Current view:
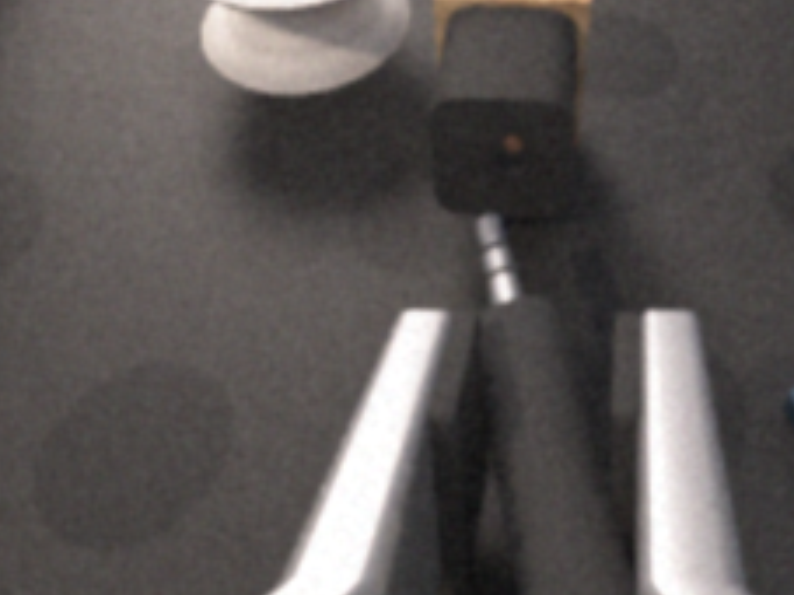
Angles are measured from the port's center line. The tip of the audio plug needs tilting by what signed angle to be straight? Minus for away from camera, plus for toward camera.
+3°
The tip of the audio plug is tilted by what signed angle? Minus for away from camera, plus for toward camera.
-3°
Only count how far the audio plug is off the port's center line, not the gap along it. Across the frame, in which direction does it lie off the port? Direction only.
left
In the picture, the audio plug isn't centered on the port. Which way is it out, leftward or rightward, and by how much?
Leftward, 2 mm
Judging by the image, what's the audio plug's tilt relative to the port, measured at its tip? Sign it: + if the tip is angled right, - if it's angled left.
-16°
